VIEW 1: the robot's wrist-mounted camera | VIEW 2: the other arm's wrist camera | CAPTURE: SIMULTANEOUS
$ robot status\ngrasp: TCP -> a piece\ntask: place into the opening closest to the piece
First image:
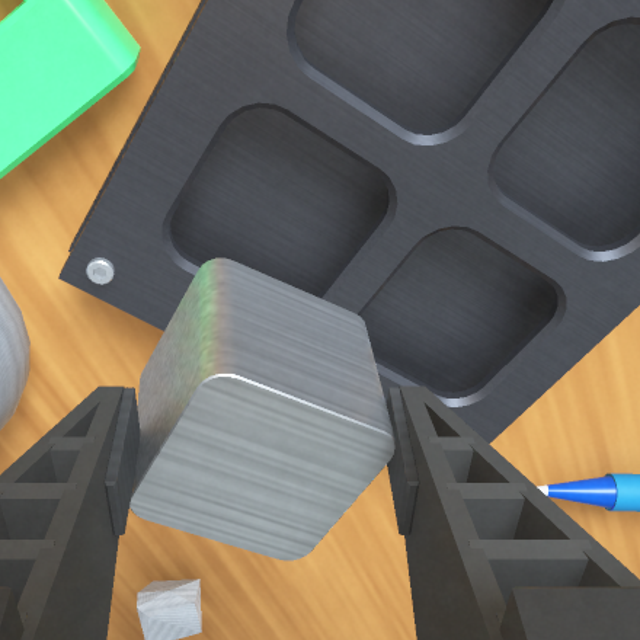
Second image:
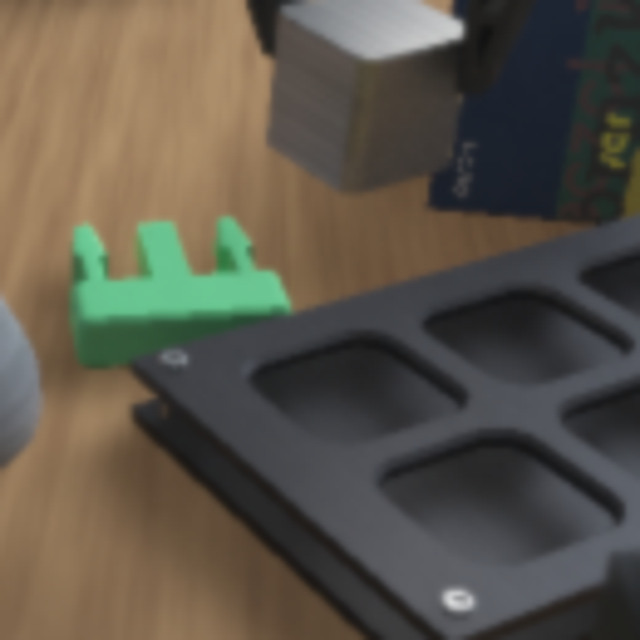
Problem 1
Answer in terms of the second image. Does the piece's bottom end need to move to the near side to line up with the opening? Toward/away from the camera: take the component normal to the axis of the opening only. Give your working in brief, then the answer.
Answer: The second image: leading end at [357, 153], opening at [354, 383]
The first image: leading end at [251, 355], opening at [278, 221]
Let g be the gap along the axis, d the offset away from the second image's camera, and s the offset to the right in the second image
s ≈ -3.2 mm
In the second image it looks 35.8 mm out along the axis: 0.86 g + 0.51 d = 35.8
In the first image it looks 16.1 mm out along the axis: 0.45 g - 0.86 d - 0.26 s = 16.1
Solving: g = 39.8 mm, d = 3.1 mm
Answer: Yes
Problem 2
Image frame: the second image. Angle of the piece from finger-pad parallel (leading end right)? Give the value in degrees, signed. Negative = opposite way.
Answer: -3
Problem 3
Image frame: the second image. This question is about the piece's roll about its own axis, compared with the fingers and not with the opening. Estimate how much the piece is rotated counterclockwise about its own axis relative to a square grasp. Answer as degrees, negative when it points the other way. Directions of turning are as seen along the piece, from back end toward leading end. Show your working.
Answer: Across its leading end, its midline runs from [301, 169] to [410, 137]
Square in the fingers, that would run from [329, 181] to [383, 126]
So it's rolled about 28° clockwise
Answer: -28
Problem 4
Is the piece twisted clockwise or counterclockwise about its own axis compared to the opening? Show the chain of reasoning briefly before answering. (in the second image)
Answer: Across its leading end, its midline runs from [301, 169] to [410, 137]
Matched to the opening, that would run from [298, 167] to [413, 139]
So it's rolled about 4° counterclockwise
Answer: Counterclockwise
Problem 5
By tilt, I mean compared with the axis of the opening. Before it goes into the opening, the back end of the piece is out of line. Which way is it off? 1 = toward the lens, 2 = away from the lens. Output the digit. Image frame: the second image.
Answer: 1
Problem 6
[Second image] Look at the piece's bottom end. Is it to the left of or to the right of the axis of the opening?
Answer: Left
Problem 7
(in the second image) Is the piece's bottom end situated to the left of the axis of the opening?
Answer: Yes
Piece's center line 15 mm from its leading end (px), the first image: [257, 438]
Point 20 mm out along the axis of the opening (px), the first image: [280, 284]
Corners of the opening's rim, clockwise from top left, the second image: [233, 366], [372, 326], [478, 401], [333, 448]
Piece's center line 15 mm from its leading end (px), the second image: [370, 60]
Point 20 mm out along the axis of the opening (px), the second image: [365, 277]
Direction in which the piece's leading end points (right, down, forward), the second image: [-0.05, 0.75, 0.66]
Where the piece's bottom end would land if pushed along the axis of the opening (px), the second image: [336, 373]
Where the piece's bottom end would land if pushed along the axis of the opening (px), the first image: [253, 211]
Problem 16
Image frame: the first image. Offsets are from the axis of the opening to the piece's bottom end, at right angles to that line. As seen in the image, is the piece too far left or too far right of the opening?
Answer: Too far left
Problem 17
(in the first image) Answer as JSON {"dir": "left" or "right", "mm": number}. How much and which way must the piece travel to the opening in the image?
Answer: {"dir": "right", "mm": 4.0}
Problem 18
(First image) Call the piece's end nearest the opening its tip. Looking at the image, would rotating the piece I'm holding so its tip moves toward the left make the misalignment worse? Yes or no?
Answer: Yes
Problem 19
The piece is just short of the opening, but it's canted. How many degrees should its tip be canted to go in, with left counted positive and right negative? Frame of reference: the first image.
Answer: -3°
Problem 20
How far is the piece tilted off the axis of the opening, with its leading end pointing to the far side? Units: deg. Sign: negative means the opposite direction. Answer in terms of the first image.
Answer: -2
